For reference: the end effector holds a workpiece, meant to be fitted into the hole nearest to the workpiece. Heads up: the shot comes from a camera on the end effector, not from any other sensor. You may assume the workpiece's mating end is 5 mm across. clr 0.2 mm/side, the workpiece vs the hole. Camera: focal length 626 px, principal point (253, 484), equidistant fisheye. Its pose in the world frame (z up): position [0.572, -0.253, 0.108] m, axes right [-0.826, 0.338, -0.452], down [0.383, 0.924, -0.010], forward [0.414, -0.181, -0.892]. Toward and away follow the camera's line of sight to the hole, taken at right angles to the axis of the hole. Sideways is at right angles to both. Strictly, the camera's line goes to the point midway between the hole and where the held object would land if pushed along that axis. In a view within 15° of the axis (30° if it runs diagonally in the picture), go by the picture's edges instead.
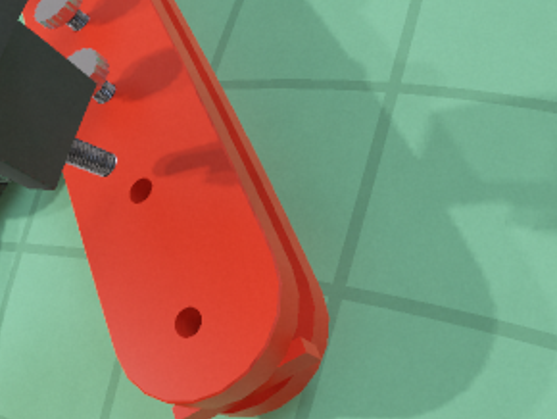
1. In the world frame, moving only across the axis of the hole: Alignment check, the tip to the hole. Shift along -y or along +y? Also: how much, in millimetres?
+y, 5 mm
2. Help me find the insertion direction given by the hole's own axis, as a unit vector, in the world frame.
[0.00, 0.00, -1.00]
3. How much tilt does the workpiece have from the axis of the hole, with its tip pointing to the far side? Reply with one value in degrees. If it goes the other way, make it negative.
-3
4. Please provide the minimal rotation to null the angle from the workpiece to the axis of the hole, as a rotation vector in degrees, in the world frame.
[1, -8, 0]
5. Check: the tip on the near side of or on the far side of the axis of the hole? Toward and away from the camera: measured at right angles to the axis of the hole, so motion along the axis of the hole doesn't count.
far side
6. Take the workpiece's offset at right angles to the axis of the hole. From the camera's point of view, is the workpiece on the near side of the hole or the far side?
The far side.
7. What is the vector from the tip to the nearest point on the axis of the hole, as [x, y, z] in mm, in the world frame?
[-1.6, 4.8, 0.0]
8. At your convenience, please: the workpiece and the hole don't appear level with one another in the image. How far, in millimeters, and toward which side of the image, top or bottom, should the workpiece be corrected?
Toward the bottom, 1 mm
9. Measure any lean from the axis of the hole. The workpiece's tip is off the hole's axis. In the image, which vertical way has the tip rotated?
Up
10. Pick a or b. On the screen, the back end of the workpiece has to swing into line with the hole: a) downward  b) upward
b
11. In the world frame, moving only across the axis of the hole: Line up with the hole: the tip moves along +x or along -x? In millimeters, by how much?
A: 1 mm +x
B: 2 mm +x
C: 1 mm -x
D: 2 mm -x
D
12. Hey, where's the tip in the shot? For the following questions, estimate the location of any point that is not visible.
(108, 165)
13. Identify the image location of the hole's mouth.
(140, 190)
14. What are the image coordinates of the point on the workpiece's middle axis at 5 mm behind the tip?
(88, 157)
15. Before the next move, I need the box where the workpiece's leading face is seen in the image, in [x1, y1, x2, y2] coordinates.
[99, 153, 117, 177]
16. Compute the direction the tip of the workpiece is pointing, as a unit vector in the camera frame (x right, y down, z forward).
[0.56, -0.05, 0.83]
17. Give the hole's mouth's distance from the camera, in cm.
12.3 cm
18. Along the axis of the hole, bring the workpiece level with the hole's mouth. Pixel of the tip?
(128, 177)
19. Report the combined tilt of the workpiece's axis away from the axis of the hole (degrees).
8°
